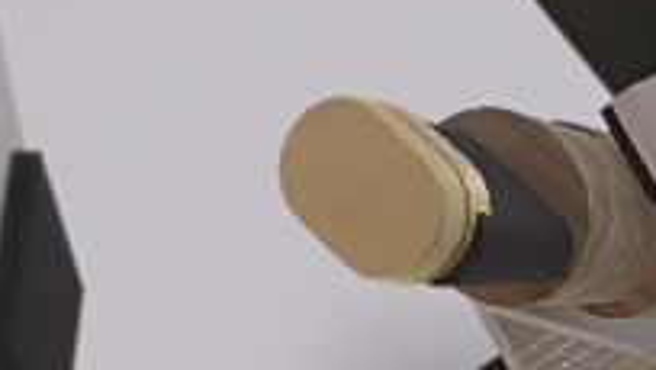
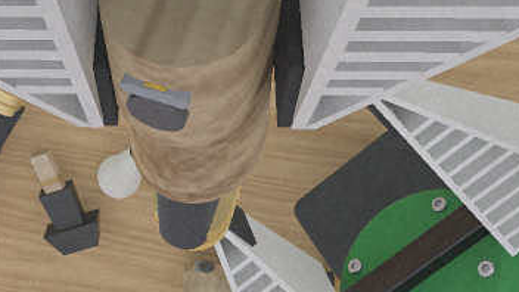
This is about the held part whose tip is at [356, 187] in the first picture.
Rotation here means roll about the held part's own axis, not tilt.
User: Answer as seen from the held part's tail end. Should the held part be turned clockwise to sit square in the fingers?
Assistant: No

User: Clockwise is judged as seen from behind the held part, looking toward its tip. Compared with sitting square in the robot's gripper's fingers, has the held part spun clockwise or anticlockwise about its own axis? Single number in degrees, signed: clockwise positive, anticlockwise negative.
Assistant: 19

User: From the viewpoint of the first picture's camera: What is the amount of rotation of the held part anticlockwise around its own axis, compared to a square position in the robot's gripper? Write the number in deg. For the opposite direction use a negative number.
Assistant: 19

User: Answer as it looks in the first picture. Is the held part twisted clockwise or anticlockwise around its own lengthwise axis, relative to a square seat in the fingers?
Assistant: Anticlockwise
